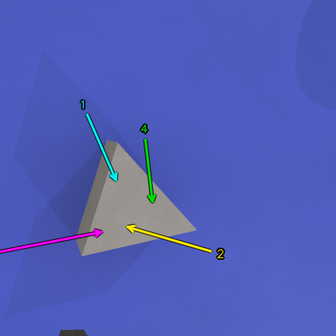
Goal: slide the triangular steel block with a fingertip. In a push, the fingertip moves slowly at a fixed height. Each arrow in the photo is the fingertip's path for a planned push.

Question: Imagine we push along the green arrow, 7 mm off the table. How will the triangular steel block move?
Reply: It slides, and turns clockwise by about 20° (seen from above).
